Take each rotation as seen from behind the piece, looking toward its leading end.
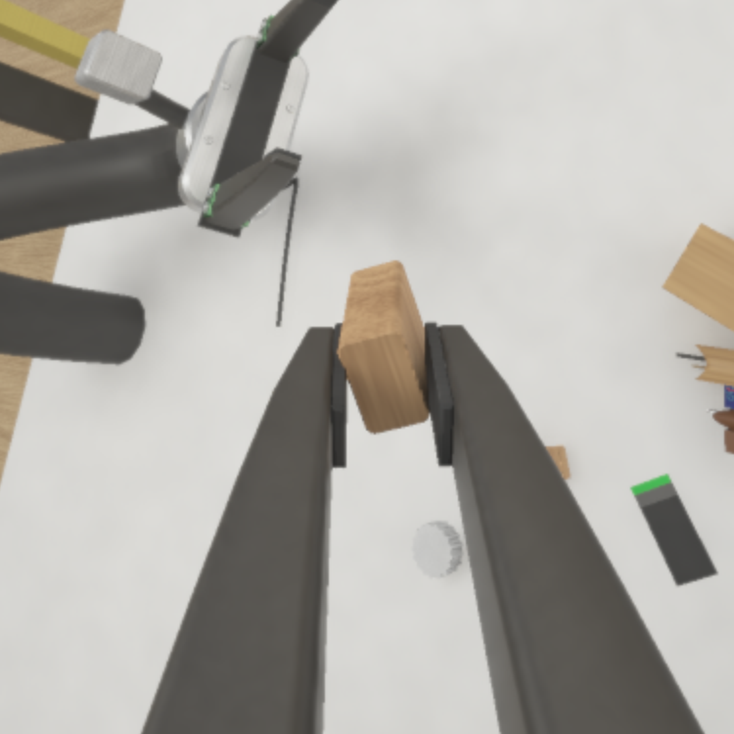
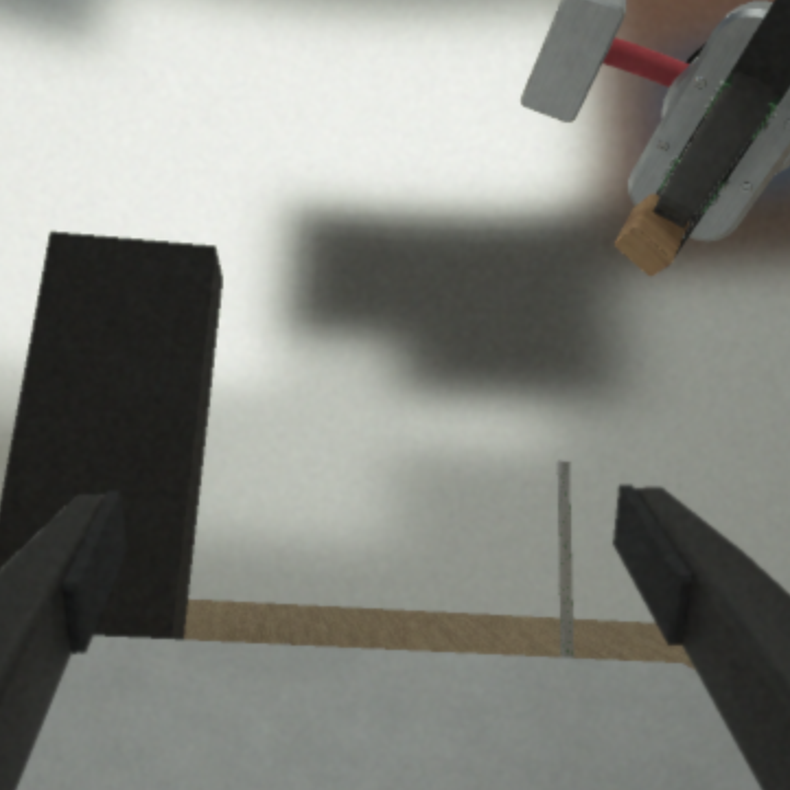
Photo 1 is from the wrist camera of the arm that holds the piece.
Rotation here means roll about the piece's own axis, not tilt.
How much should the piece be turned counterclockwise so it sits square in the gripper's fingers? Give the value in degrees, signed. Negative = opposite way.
-17.7
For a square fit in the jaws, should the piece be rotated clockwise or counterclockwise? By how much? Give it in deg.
Clockwise, 17.7 deg
